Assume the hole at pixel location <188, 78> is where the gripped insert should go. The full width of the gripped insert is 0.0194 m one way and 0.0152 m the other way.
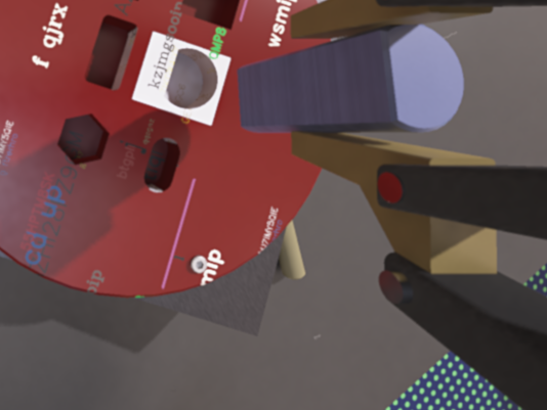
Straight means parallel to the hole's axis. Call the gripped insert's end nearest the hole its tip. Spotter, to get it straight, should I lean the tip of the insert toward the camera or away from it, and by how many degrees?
Away from the camera, 4°

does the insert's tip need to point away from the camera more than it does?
yes

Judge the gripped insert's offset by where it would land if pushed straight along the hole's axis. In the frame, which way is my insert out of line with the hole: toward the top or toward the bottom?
bottom

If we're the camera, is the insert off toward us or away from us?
away from us

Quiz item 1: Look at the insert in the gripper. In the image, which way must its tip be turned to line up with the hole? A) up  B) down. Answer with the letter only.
A

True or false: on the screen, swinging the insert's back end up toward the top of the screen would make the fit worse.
True

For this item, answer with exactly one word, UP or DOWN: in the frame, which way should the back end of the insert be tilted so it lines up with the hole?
DOWN

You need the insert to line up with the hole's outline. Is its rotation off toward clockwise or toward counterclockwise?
It's off toward counterclockwise.

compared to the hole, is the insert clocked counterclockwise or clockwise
counterclockwise

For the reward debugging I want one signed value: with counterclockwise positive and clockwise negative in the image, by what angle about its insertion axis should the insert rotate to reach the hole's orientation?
-18°
